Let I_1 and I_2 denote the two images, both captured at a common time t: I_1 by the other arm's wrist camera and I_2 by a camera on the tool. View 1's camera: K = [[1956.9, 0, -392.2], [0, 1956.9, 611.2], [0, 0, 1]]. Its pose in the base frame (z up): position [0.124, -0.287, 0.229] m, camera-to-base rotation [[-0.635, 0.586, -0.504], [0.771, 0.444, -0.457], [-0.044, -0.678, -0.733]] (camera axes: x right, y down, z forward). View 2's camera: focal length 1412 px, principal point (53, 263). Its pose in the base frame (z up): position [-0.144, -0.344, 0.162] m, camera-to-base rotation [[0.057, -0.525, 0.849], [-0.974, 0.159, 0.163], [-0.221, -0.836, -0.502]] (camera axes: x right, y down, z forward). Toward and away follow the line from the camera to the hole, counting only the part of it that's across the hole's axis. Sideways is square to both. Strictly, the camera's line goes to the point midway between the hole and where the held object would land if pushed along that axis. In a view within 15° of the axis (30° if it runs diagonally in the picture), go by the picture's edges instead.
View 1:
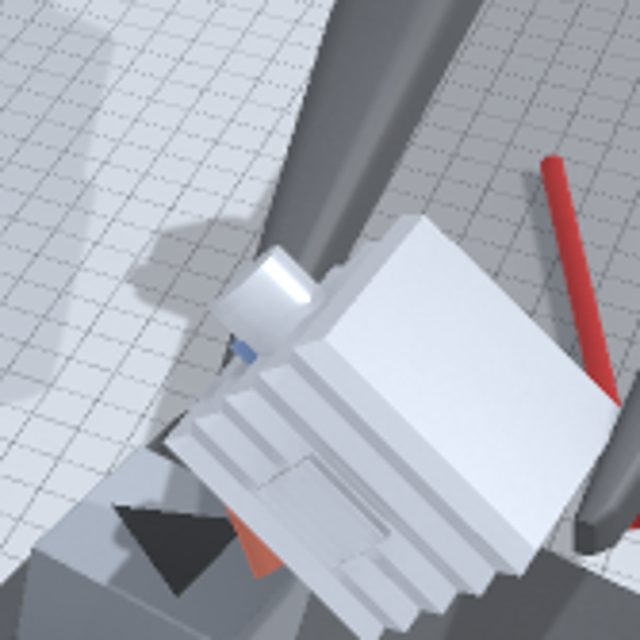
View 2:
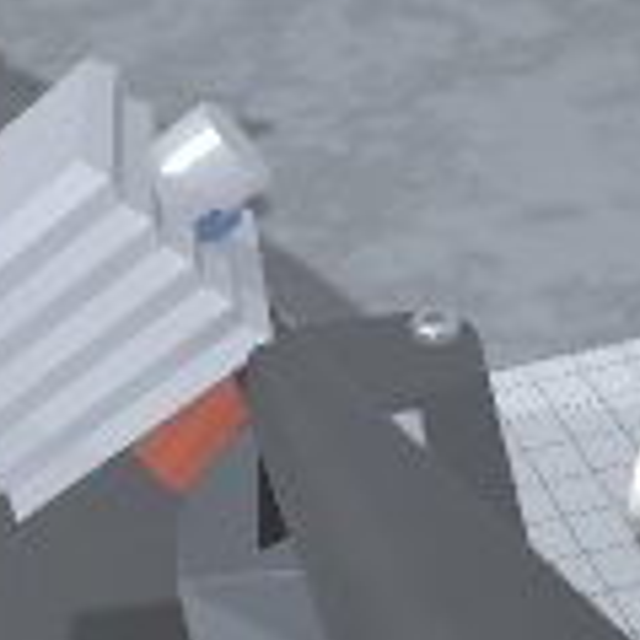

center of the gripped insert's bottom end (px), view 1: (258, 515)
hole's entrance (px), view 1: (179, 540)
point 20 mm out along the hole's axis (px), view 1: (211, 408)
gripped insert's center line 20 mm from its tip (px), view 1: (384, 436)
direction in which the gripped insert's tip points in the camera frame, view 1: [-0.34, 0.35, 0.87]
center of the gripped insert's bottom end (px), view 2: (208, 426)
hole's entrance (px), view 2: (304, 491)
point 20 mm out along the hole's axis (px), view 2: (275, 327)
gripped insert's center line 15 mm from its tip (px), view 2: (105, 328)
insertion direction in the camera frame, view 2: [0.22, 0.84, 0.50]
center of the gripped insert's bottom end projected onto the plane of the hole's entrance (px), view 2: (223, 498)
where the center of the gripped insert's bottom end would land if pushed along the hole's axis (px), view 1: (242, 574)
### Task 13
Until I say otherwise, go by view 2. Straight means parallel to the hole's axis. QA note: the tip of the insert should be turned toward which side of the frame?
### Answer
Left
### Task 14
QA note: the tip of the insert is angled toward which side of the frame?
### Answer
Right
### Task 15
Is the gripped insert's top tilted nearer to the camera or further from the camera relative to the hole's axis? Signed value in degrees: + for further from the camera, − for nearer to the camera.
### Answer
+3.4
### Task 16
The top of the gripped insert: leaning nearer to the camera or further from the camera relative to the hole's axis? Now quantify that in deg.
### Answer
3.4° further
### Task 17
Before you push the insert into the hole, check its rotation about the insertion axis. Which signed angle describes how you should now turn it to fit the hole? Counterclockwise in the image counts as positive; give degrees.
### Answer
-4.7°
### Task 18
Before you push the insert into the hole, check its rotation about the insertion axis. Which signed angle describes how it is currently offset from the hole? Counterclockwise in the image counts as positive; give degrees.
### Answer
+4.7°
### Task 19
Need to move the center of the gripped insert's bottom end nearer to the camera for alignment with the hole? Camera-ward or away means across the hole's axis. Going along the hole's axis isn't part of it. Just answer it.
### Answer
yes
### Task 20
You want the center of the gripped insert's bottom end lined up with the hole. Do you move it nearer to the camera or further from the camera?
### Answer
nearer
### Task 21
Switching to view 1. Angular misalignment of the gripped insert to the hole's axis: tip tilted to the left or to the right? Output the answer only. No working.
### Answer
left
